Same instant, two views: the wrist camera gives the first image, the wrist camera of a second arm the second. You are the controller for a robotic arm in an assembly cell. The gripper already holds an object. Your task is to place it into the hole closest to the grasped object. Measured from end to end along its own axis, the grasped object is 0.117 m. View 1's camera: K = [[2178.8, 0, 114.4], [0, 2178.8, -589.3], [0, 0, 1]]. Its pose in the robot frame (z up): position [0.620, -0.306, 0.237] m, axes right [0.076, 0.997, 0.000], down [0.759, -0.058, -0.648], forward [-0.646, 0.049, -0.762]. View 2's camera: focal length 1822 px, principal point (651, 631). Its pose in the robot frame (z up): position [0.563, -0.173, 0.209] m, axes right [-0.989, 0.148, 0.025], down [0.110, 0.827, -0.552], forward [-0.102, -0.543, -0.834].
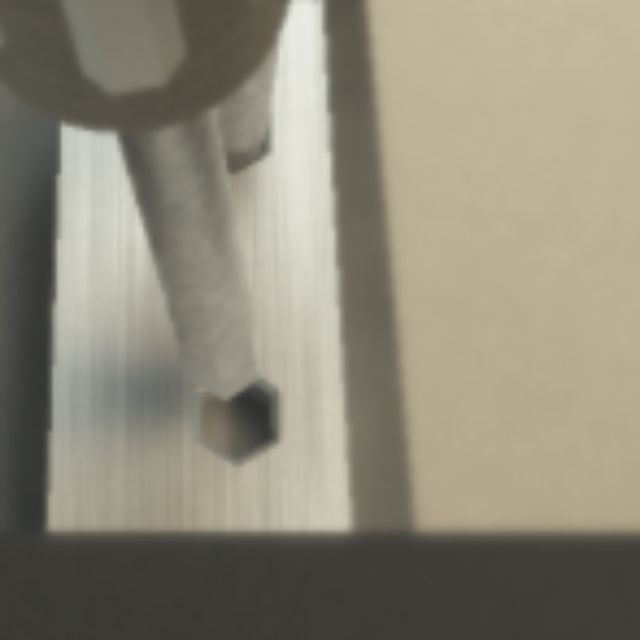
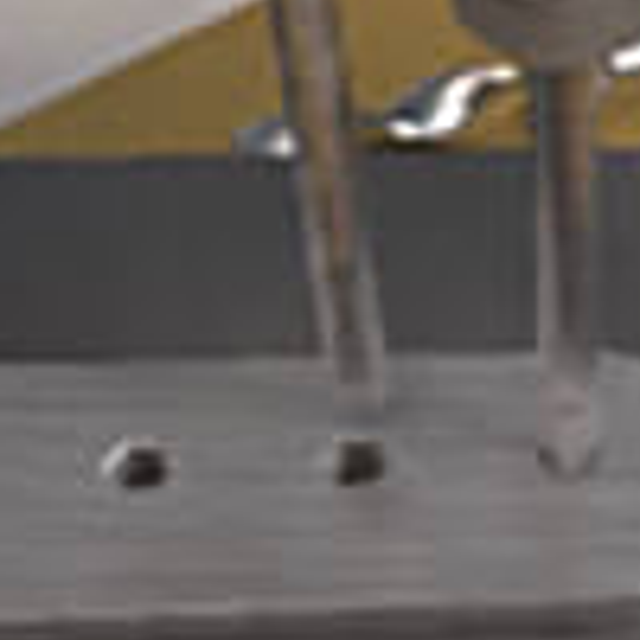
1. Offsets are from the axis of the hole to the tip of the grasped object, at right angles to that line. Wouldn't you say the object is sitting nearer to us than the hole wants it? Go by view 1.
No
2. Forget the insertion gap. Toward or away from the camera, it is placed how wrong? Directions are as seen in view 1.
Too far away from the camera
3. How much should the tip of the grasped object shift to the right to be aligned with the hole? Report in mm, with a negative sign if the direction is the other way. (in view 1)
1
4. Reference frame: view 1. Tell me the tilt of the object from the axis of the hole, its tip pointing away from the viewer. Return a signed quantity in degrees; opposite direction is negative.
1.2
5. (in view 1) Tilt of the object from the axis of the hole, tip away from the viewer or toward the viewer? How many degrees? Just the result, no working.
1.2 degrees away
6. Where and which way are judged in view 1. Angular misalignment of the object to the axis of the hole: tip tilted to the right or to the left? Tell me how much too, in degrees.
6.5 degrees right
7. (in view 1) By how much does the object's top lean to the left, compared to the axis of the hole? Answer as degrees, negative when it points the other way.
6.5
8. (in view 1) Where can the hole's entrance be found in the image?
(237, 414)
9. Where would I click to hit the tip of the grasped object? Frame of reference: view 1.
(224, 360)
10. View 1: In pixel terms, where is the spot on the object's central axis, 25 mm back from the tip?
(193, 238)
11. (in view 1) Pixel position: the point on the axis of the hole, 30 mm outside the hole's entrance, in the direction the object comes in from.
(256, 277)
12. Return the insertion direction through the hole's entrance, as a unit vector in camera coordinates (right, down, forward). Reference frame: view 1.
[0.00, 0.65, 0.76]
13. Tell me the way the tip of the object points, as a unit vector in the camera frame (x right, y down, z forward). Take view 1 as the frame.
[0.12, 0.64, 0.76]
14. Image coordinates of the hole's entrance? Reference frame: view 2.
(356, 459)
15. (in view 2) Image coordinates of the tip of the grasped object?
(361, 395)
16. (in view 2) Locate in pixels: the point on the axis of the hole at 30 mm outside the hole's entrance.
(319, 247)
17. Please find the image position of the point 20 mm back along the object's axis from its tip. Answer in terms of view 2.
(337, 232)
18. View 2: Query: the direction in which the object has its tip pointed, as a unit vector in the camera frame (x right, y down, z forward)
[-0.02, 0.64, 0.76]
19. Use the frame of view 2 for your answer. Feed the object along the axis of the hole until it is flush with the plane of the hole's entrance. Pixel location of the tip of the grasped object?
(370, 449)
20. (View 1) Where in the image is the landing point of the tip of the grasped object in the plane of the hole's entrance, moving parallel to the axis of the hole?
(219, 394)
